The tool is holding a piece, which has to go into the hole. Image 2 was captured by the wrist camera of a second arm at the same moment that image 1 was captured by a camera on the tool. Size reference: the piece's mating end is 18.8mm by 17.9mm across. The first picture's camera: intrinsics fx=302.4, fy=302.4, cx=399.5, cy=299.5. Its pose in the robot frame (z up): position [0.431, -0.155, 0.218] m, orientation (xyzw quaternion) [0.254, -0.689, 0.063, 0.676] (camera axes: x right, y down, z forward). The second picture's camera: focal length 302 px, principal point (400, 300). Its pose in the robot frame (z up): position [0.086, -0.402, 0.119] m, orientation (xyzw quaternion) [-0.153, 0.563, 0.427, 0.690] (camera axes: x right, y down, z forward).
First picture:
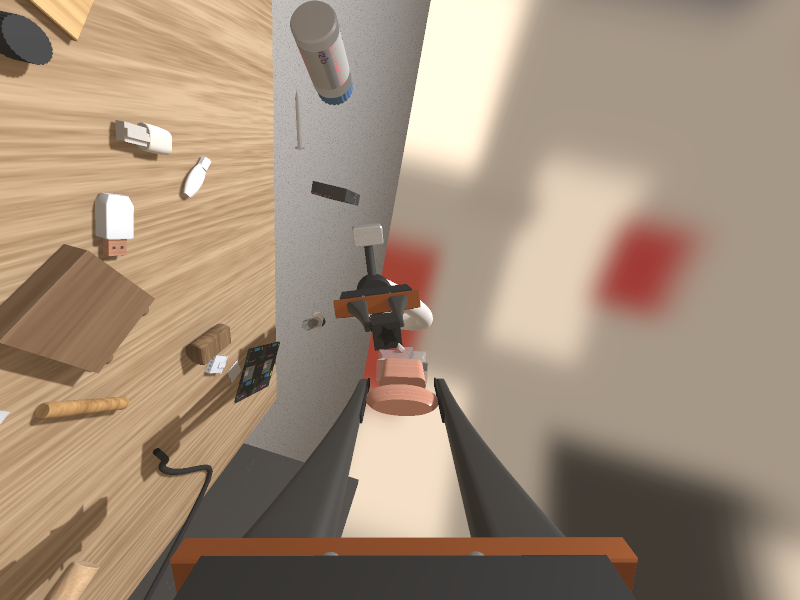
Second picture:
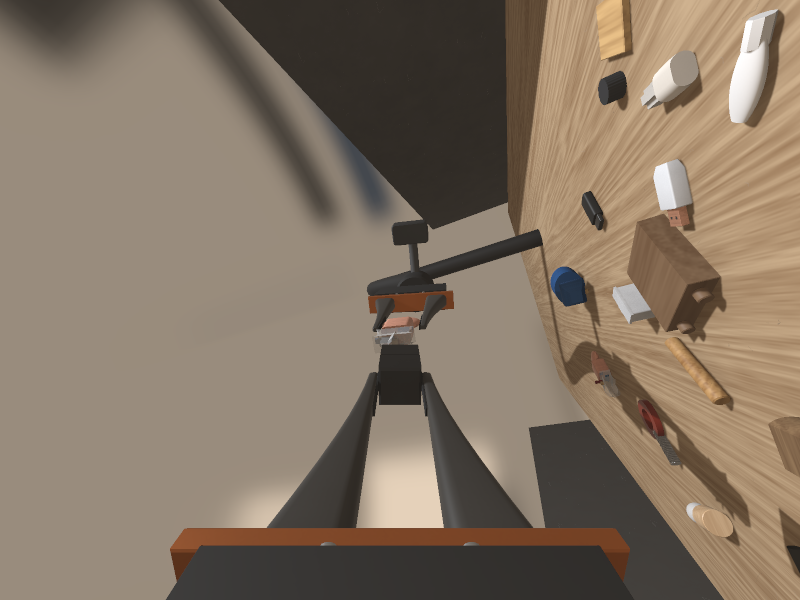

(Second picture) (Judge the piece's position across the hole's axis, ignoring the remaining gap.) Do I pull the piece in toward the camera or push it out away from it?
Pull it in toward the camera, 5.1 mm.

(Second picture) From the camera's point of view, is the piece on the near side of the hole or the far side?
The far side.

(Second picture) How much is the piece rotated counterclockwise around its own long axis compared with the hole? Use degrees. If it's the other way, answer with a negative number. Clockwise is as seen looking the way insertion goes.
-9

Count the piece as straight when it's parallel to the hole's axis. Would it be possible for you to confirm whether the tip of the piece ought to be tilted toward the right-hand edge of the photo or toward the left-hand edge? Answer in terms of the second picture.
It ought to be tilted toward the right-hand edge.

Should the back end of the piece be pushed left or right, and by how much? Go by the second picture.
Left, 8°

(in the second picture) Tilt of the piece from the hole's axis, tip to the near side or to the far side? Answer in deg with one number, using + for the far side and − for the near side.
0
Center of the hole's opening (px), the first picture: (387, 336)
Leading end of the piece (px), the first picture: (401, 352)
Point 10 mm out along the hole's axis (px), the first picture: (388, 339)
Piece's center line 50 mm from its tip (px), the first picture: (402, 383)
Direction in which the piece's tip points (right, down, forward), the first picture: [0.00, -0.20, 0.98]
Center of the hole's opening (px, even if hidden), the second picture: (399, 360)
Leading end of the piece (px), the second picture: (389, 350)
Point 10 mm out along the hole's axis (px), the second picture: (399, 354)
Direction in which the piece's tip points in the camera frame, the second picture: [-0.14, 0.22, -0.97]
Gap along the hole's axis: 28.7 mm
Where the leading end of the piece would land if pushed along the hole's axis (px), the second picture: (388, 366)
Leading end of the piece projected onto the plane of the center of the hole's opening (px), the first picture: (397, 340)
